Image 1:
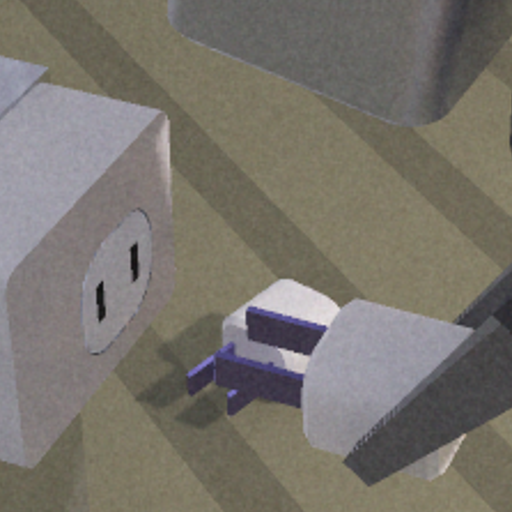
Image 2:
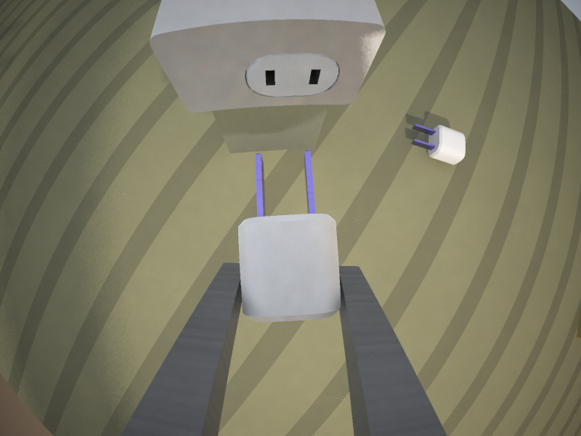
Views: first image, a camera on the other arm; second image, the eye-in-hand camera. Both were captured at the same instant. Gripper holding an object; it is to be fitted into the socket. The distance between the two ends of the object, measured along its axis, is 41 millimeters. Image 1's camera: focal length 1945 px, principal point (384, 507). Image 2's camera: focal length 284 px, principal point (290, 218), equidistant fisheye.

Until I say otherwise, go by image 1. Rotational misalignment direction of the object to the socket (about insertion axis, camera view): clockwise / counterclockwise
counterclockwise
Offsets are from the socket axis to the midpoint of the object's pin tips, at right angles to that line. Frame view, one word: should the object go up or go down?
up
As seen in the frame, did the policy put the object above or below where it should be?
Below
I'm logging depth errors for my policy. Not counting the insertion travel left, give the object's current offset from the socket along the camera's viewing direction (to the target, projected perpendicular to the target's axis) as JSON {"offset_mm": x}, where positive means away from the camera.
{"offset_mm": -0.8}
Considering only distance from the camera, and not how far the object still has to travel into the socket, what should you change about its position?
Move it farther from the camera
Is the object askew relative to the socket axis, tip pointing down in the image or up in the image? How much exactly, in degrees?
0.3° up
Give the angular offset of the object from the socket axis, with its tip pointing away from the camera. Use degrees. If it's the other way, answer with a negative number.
0.3
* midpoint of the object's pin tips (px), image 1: (231, 344)
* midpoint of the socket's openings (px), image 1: (117, 282)
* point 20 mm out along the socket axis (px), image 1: (224, 310)
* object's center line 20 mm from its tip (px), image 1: (341, 374)
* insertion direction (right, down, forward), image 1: [-0.93, -0.26, 0.25]
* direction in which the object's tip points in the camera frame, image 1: [-0.93, -0.27, 0.25]
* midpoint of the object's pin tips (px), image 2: (283, 155)
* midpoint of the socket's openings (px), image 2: (292, 77)
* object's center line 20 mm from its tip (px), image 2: (287, 230)
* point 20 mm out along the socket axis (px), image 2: (298, 139)
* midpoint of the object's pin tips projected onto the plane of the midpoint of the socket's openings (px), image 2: (278, 84)
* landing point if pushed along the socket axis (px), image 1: (108, 311)
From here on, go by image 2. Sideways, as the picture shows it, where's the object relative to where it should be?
Too far left
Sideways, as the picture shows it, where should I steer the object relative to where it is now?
Further right
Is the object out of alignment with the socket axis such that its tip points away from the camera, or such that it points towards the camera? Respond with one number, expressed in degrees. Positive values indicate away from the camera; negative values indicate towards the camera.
0.0
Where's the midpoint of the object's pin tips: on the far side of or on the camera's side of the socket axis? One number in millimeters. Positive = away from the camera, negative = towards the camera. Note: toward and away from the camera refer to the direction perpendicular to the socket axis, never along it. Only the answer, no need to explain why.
3.3
